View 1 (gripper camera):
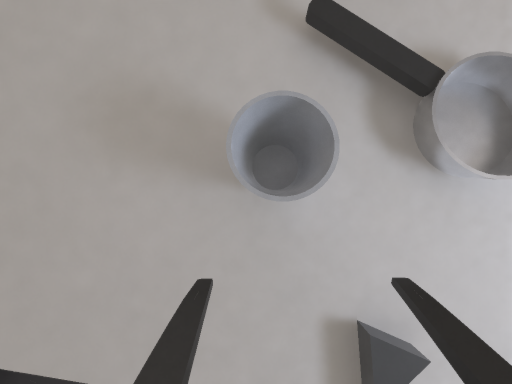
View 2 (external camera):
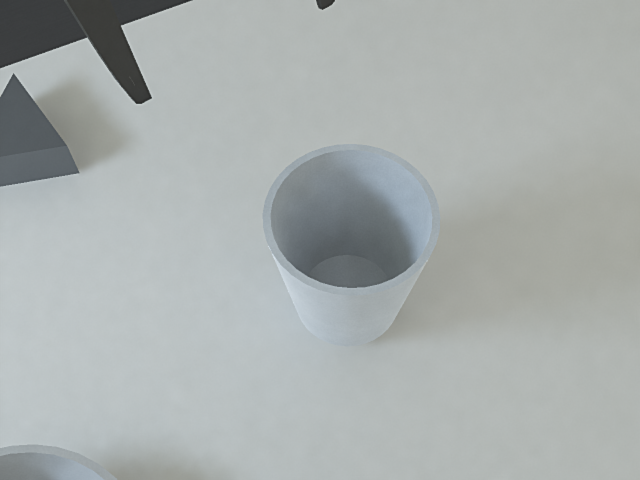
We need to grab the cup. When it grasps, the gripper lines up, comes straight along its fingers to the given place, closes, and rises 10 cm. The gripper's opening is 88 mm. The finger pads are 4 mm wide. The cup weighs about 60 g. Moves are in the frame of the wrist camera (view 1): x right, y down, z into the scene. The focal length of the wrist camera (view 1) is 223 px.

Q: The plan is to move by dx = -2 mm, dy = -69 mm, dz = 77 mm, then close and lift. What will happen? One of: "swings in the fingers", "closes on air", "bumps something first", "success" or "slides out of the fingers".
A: success

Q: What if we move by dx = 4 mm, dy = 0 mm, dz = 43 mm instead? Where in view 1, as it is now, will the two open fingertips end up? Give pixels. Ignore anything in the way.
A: [230, 256] and [359, 255]
